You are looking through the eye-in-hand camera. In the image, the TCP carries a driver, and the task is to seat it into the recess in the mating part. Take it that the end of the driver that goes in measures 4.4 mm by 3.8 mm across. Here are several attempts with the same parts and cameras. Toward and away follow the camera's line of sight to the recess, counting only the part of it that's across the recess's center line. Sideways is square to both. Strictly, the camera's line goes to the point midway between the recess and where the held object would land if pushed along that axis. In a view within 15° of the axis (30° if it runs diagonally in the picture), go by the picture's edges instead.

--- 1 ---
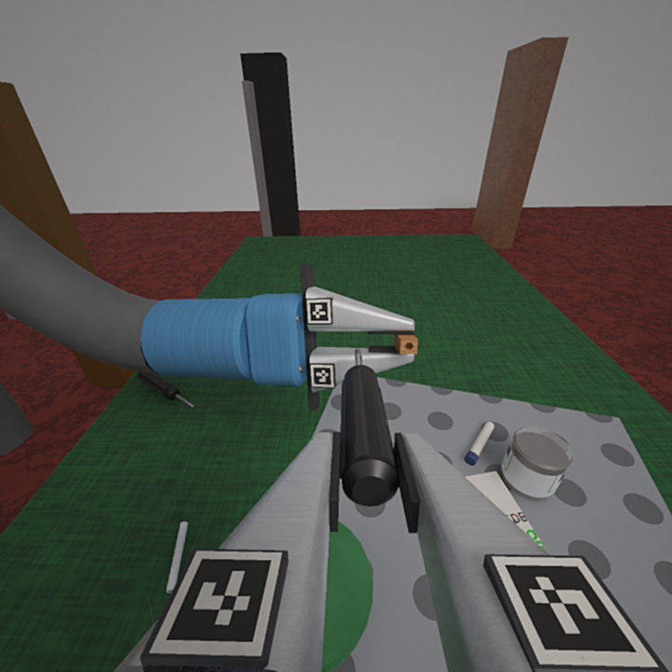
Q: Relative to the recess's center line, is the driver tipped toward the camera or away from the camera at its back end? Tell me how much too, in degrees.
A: away, 4°
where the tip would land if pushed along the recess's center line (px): x=357, y=350

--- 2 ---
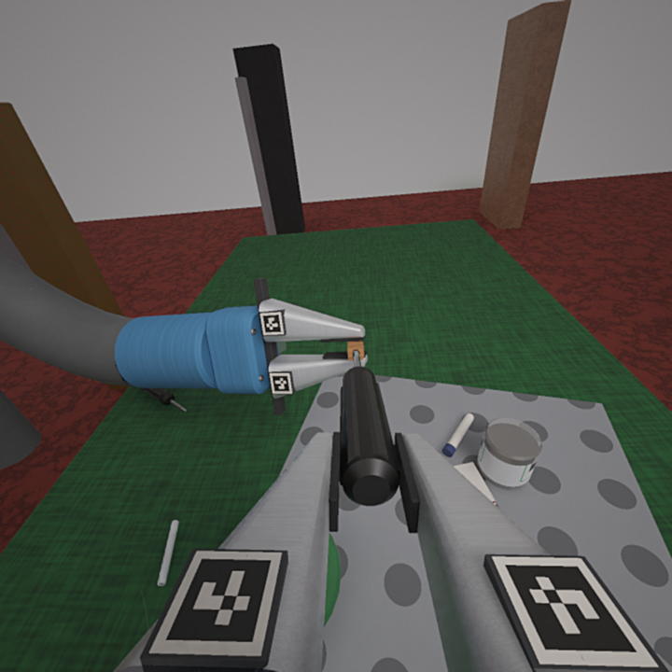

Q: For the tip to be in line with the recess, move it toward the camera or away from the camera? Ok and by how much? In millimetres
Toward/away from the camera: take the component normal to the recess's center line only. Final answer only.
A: away, 2.9 mm

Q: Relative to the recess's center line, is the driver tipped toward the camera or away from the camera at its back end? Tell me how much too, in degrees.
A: away, 2°
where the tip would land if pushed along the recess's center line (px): x=355, y=349

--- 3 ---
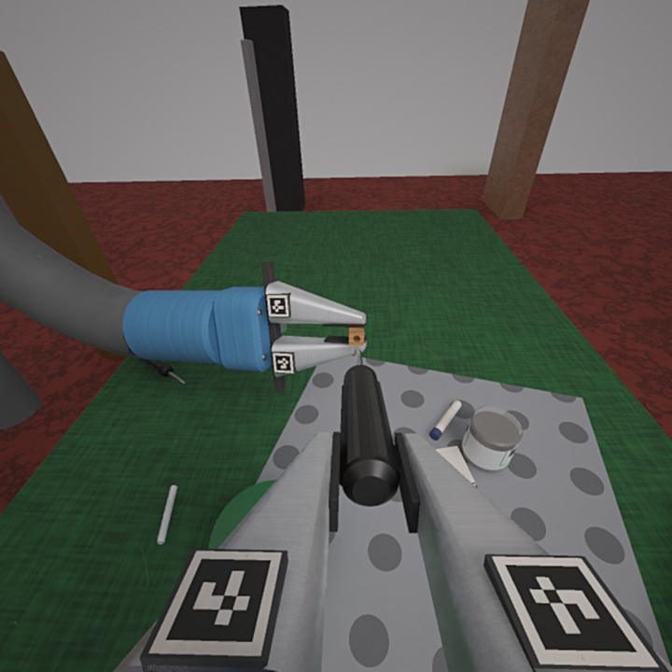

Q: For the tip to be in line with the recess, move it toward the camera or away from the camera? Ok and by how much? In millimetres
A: 0.0 mm

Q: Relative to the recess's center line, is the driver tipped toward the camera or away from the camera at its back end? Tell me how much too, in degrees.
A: 0°
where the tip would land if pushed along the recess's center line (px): x=356, y=339

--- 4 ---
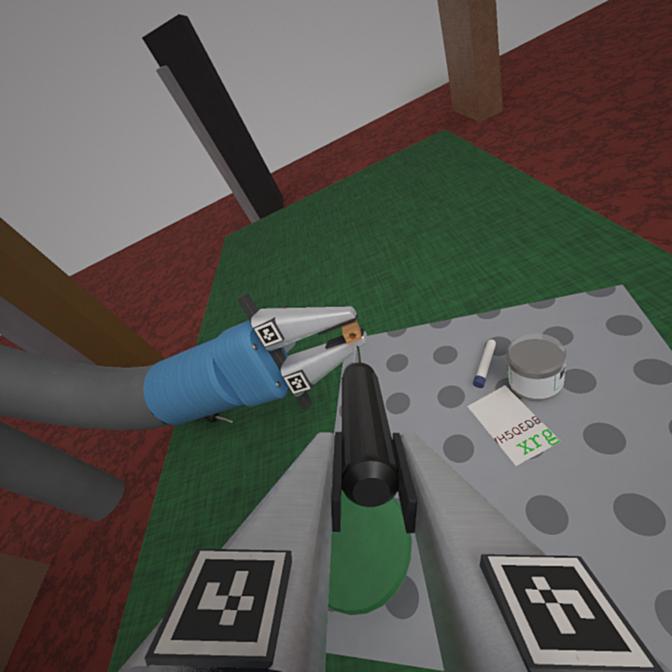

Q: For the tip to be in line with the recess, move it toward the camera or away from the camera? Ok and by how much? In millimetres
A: away, 0.1 mm

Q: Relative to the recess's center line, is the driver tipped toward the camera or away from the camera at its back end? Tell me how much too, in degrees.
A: toward, 3°
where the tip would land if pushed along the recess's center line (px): x=354, y=335

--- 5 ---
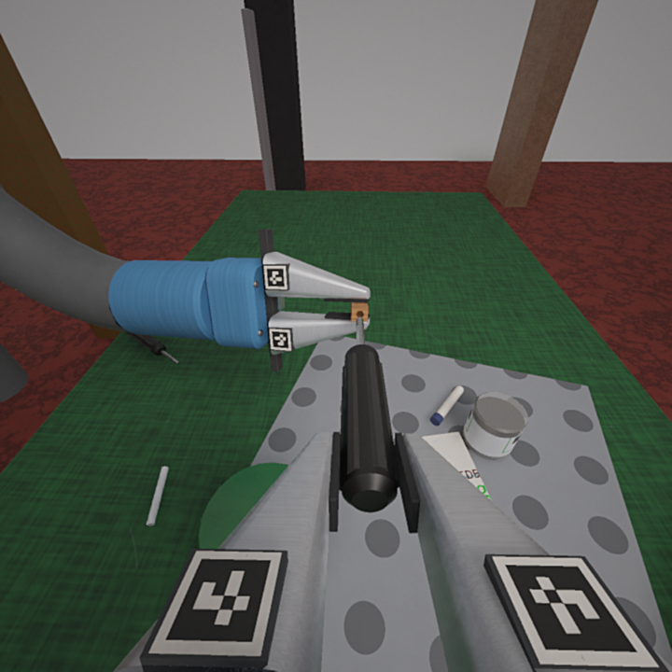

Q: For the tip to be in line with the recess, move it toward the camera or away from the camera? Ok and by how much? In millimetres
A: away, 1.4 mm

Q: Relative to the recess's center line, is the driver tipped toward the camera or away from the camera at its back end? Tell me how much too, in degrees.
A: away, 10°
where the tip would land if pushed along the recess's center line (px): x=358, y=312

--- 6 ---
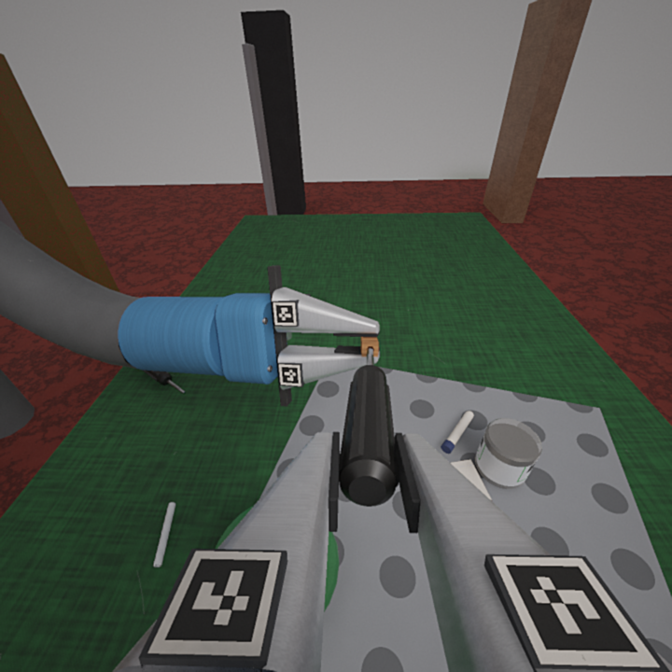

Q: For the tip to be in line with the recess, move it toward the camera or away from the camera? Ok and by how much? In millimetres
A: away, 1.4 mm
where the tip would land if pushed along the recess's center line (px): x=369, y=347

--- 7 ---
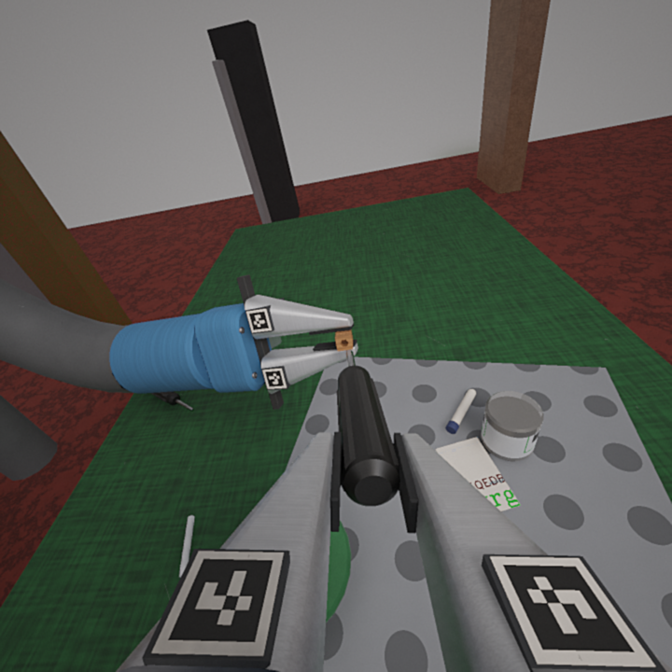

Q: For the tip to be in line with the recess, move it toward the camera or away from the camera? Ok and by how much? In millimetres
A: toward, 2.0 mm

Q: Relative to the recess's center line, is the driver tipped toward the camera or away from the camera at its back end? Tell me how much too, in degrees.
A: 0°
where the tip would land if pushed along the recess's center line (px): x=349, y=346

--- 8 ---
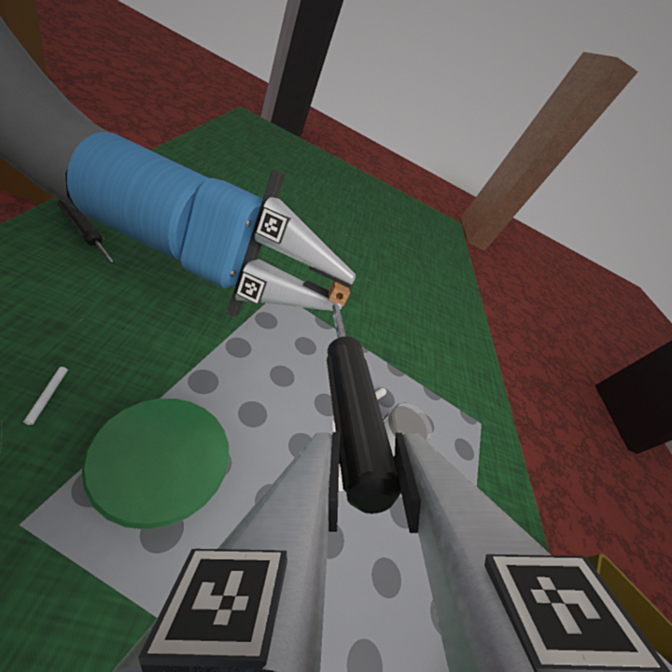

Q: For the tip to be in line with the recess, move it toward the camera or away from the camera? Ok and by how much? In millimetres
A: away, 1.4 mm

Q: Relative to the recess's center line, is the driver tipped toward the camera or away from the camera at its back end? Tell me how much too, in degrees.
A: away, 11°
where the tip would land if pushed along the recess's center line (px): x=334, y=294
